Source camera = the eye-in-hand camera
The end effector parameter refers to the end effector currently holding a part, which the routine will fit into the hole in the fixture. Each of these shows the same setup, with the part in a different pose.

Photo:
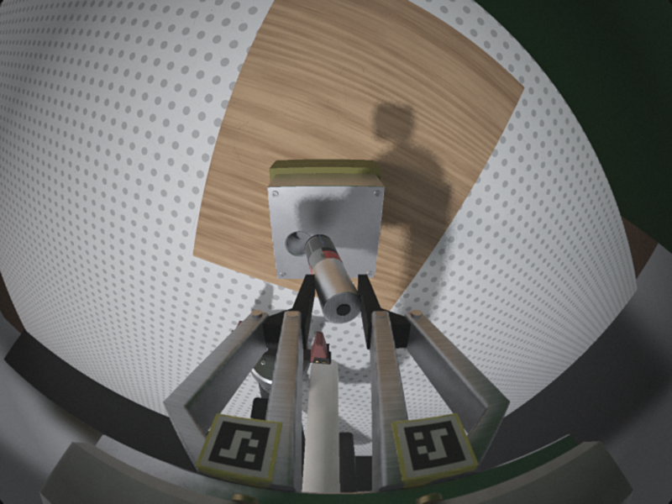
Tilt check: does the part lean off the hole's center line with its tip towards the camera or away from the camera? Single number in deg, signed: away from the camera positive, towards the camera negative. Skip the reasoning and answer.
4
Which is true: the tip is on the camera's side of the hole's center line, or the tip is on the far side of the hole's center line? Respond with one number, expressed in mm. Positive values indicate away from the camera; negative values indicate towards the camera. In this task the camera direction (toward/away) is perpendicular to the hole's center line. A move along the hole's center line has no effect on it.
-12.1
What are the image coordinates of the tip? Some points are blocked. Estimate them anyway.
[318, 247]

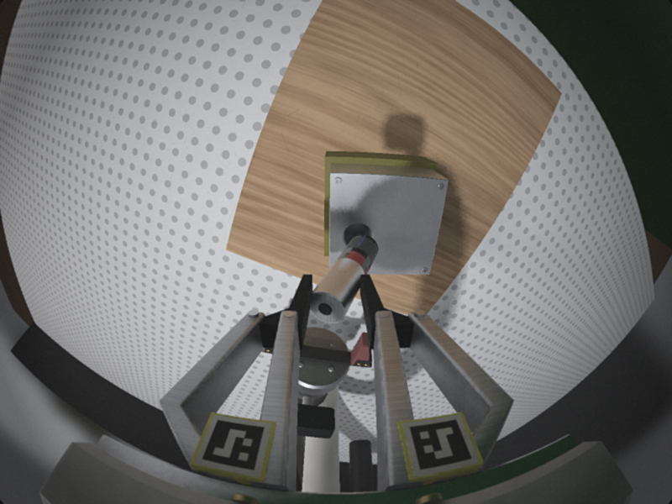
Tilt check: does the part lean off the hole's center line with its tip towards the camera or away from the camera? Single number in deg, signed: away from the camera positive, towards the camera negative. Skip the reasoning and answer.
5
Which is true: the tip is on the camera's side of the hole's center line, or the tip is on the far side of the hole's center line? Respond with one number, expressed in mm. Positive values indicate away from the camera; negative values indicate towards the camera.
0.7
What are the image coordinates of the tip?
[364, 247]

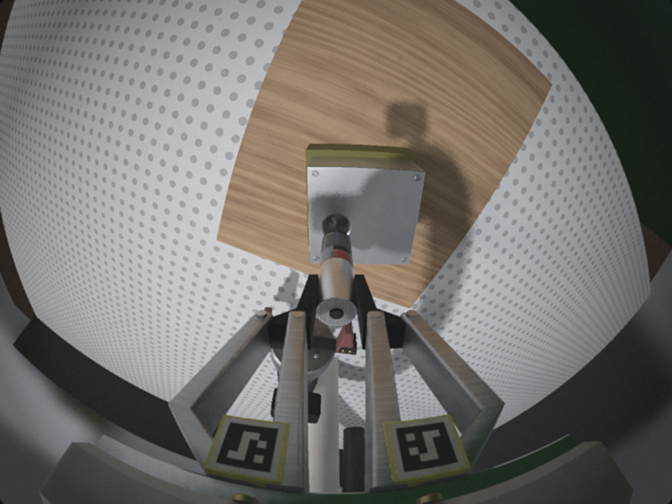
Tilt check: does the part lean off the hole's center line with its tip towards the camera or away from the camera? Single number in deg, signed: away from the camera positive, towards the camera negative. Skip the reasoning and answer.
0
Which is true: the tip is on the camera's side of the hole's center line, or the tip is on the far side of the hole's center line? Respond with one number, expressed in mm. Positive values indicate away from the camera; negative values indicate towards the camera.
0.0
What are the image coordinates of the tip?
[336, 242]
